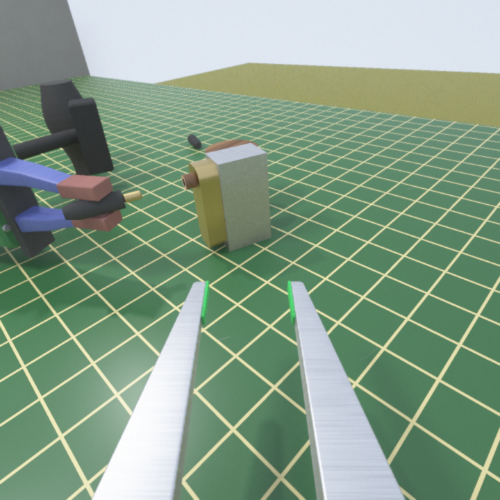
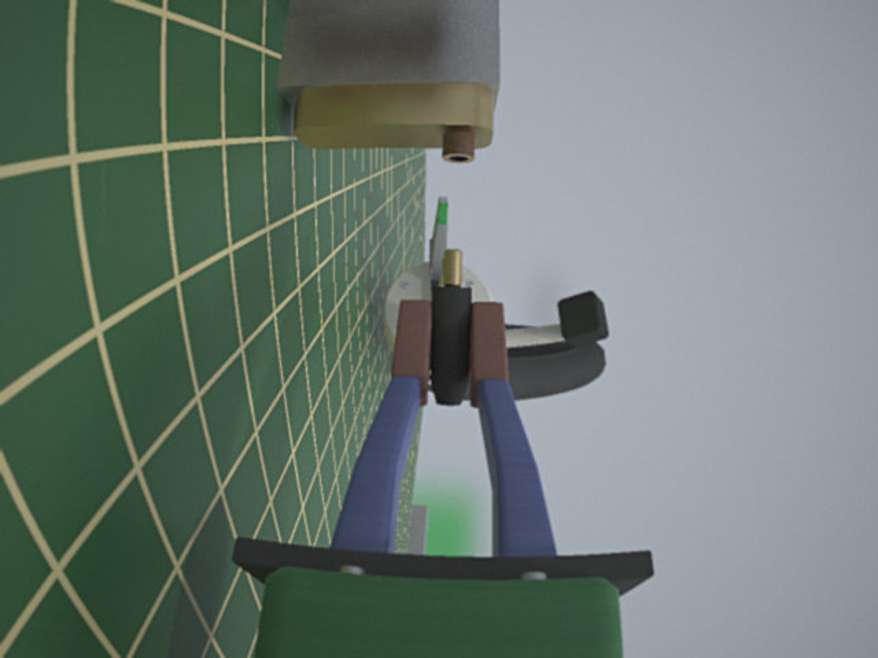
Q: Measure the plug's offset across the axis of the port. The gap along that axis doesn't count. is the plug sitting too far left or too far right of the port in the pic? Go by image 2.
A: too far left
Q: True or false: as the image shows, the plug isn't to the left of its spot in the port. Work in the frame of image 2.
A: False
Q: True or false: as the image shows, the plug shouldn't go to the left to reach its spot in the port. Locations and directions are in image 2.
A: True
